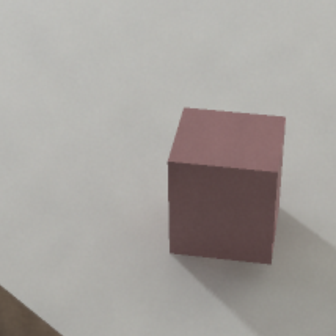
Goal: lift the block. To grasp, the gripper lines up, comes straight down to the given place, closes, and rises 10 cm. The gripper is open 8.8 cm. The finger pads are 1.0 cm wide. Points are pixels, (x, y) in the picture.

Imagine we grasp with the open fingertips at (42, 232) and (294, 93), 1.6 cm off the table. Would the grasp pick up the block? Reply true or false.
false
